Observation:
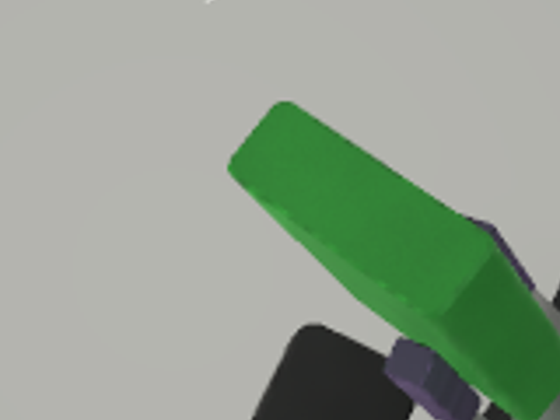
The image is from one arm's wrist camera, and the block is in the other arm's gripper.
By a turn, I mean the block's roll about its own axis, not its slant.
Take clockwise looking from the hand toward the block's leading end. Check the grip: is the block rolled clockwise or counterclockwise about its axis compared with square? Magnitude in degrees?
14.8 deg counterclockwise
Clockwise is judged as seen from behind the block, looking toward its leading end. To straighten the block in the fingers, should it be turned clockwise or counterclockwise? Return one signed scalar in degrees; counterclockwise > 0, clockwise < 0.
-14.8
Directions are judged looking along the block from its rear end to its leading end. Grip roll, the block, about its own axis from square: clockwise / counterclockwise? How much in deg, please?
14.8 deg counterclockwise
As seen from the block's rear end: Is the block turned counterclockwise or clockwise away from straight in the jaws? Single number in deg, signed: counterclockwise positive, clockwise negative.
14.8
